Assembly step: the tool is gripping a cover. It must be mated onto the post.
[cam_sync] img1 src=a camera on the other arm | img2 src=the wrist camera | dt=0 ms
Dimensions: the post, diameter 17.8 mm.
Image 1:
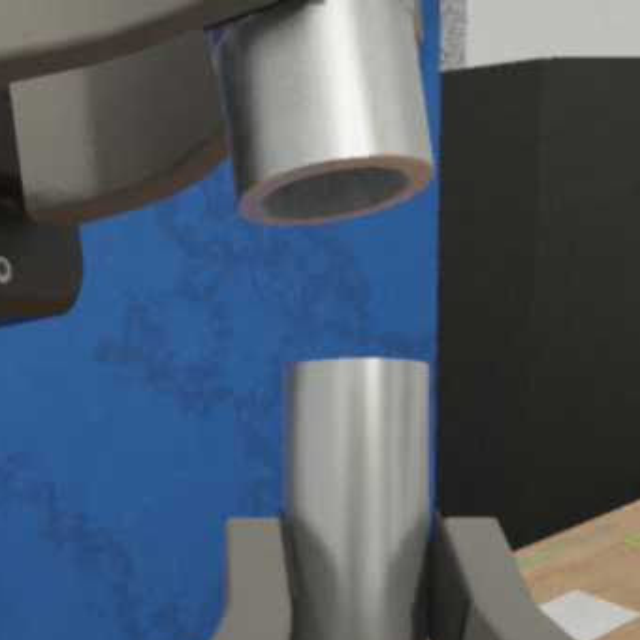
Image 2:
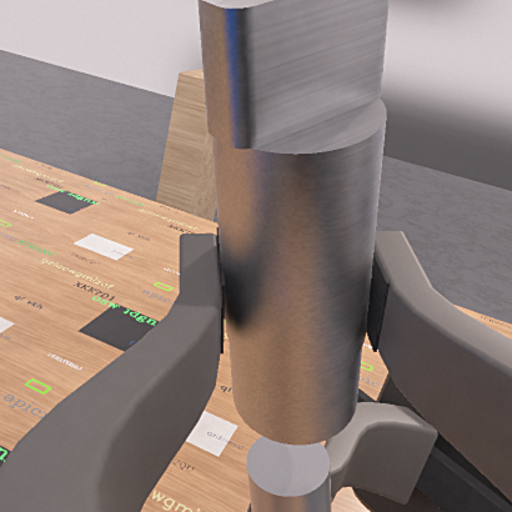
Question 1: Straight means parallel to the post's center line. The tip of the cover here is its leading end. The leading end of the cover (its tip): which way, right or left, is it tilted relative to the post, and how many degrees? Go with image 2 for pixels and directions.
Left, 2.6°
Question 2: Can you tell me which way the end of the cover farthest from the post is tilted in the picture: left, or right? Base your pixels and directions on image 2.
Right
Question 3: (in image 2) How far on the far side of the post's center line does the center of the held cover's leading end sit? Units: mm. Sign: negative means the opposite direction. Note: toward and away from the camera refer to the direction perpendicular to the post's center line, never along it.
-1.7
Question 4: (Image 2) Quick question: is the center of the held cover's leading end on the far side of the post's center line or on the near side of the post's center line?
Near side
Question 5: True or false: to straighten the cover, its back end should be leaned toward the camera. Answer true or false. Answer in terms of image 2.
false
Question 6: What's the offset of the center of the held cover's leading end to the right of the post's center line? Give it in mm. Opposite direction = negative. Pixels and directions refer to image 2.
2.2
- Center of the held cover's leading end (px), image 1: (334, 194)
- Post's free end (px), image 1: (355, 366)
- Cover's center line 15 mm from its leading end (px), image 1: (317, 75)
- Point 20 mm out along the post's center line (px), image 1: (355, 204)
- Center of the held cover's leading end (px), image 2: (294, 392)
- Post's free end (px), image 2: (287, 461)
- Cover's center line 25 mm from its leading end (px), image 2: (294, 298)
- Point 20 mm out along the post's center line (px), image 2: (282, 390)
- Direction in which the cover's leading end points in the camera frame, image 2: [0.09, 0.83, 0.55]
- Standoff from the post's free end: 21.0 mm
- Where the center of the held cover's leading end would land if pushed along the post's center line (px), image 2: (298, 467)
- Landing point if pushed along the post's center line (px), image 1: (333, 366)
